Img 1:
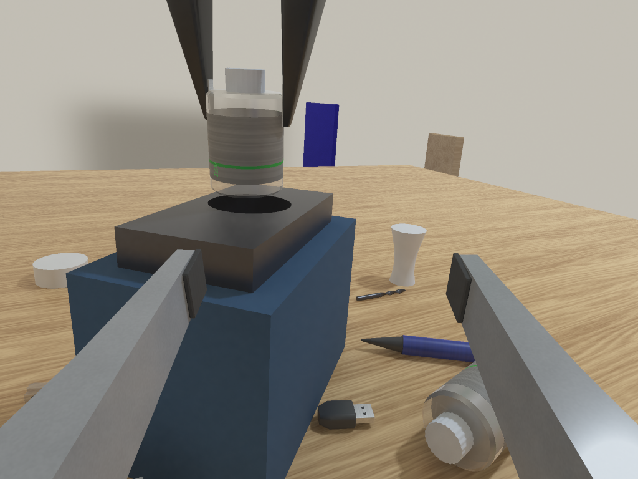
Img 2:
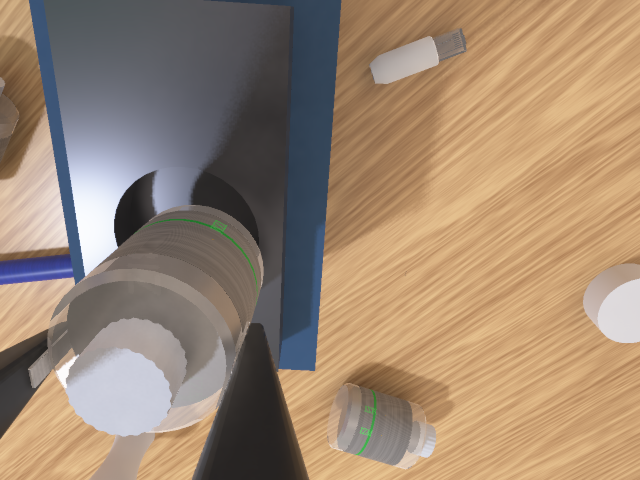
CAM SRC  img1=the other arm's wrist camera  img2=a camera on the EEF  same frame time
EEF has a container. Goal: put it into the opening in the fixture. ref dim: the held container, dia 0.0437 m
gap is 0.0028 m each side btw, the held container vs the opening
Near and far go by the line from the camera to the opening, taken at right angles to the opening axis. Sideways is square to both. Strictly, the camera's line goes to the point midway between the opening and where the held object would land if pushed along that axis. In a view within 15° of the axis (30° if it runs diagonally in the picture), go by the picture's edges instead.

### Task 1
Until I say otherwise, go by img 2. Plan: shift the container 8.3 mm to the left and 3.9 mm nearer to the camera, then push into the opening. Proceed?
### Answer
No. Swing the container's back end 3° to the right and 4° further from the camera, pivoting on its leading end. Then make that move, and push it straight in.
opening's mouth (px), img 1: (250, 203)
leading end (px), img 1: (247, 188)
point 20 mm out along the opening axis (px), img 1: (250, 169)
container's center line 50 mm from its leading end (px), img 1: (245, 103)
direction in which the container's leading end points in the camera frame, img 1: [-0.05, 0.93, 0.37]
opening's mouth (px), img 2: (186, 236)
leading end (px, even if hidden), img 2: (199, 266)
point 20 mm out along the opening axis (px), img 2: (170, 263)
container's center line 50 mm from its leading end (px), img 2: (149, 345)
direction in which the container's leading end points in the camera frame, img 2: [0.01, -0.33, 0.94]
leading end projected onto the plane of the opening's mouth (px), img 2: (203, 256)
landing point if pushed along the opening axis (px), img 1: (247, 199)

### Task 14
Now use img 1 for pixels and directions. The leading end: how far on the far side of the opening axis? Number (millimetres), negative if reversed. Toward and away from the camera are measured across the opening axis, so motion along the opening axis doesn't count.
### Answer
9.0
